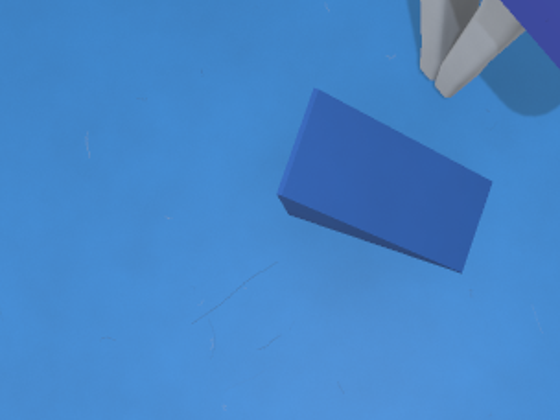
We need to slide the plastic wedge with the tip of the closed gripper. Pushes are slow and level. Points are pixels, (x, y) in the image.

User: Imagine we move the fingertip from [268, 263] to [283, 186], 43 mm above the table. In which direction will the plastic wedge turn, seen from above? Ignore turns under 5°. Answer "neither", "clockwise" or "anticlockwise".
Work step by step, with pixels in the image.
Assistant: In the image, it goes mostly up.
The center of mass is at [365, 182]. Projected to the push's height, it's at [366, 168].
The push's line passes left of the center of mass.
Pushing up, left of the center of mass, turns it clockwise.
Answer: clockwise
